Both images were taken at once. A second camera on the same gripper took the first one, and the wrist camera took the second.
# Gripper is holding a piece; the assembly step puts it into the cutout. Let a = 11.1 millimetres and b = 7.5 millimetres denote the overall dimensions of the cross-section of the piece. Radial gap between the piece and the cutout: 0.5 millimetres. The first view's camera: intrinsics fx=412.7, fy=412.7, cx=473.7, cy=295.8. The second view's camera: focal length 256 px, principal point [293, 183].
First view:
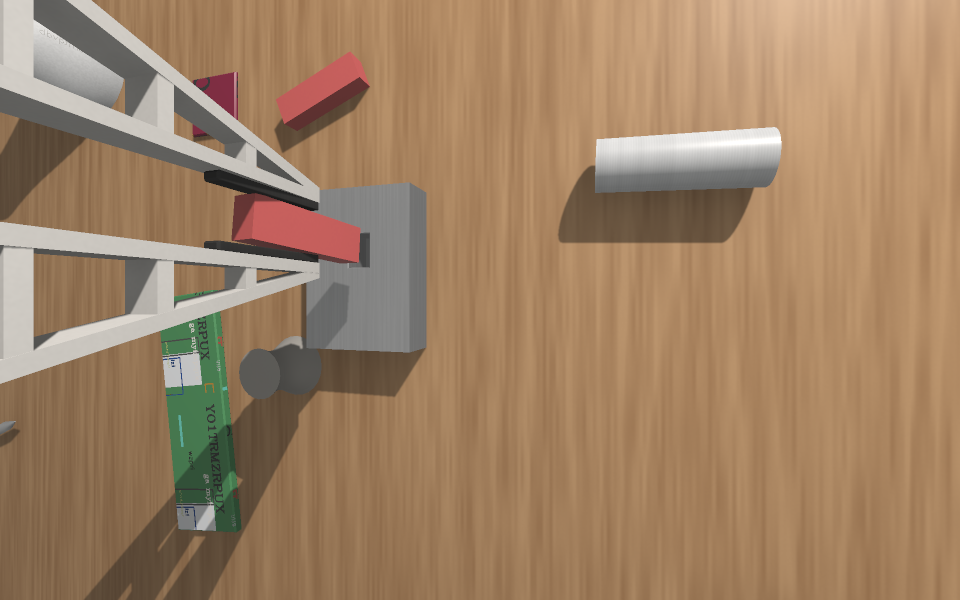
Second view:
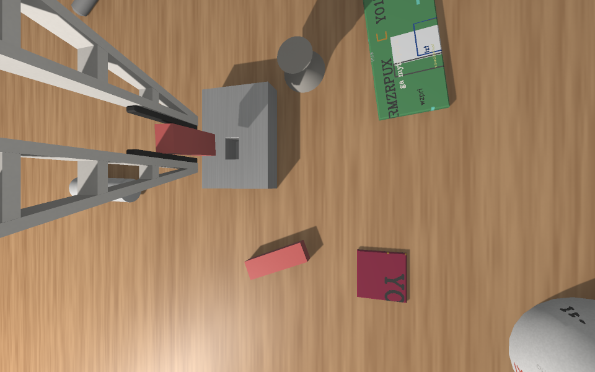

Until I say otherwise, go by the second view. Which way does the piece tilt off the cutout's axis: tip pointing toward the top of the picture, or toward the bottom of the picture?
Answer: Up
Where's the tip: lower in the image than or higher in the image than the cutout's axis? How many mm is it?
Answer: Lower, 1.3 mm
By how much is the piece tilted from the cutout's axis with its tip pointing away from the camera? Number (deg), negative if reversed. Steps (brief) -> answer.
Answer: If it were straight, the piece would be seen about 36° from end-on
It's seen about 26° from end-on
Its back end leans 36 - 26 = 10° nearer to the camera, so its tip points further from the camera
Answer: 10
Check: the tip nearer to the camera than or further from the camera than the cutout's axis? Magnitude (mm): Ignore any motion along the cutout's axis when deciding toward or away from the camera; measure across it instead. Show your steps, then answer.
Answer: The second view: tip at [208, 145], cutout at [231, 148]
The first view: tip at [350, 245], cutout at [358, 250]
Let g be the gap along the axis, d the offset away from the second view's camera, and s the offset downward in the second view
s ≈ 1.3 mm
In the second view it looks 11.9 mm out along the axis: 0.51 g + 0.86 d - 0.01 s = 11.9
In the first view it looks 2.7 mm out along the axis: 0.54 g - 0.84 d - 0.05 s = 2.7
Solving: g = 13.9 mm, d = 5.6 mm
Answer: Further, 5.6 mm
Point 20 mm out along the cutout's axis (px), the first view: [322, 243]
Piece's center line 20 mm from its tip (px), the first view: [299, 232]
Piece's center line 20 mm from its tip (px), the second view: [188, 142]
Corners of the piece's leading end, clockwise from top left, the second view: [201, 134], [214, 134], [215, 155], [202, 156]
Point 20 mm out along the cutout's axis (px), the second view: [211, 143]
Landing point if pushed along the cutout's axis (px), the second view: [223, 148]
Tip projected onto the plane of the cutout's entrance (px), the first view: [372, 250]
